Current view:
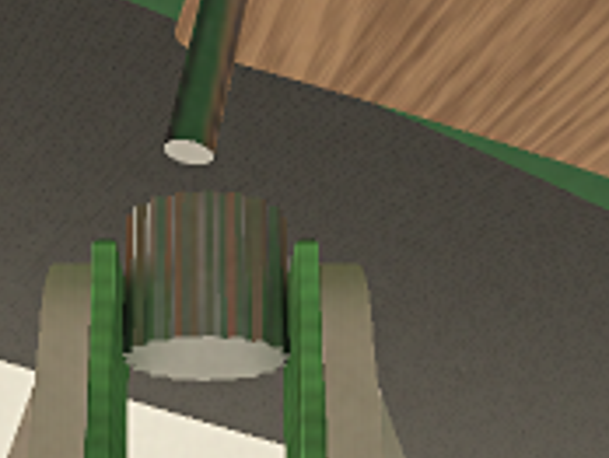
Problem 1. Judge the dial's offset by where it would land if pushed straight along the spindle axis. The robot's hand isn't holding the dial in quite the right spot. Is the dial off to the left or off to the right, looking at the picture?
It's off to the right.
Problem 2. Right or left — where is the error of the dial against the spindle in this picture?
Right
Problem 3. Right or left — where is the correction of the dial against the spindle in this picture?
Left
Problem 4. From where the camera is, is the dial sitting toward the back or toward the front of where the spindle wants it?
front
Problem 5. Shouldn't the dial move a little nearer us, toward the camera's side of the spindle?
No
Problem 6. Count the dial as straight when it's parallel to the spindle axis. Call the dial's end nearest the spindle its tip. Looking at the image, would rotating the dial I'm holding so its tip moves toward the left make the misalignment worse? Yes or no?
Yes
